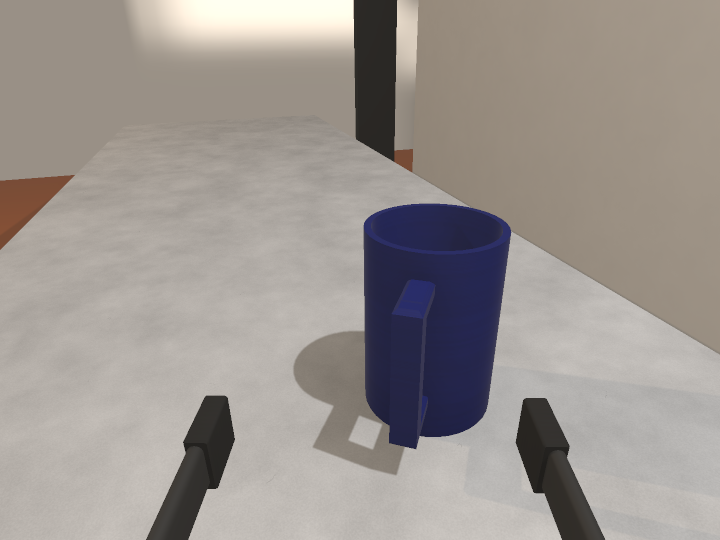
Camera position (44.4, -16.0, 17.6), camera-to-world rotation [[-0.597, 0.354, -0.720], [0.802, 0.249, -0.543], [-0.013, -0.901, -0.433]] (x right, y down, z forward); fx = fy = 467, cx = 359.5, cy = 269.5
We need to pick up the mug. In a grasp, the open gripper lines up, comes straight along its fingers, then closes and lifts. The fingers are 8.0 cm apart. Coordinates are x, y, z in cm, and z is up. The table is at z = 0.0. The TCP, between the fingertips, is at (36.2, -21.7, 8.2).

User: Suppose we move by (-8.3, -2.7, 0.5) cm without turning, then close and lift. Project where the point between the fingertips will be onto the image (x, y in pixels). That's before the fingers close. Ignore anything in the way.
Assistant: (432, 272)

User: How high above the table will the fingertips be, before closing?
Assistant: 8.7 cm

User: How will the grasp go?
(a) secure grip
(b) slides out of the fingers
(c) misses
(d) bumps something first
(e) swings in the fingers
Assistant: a
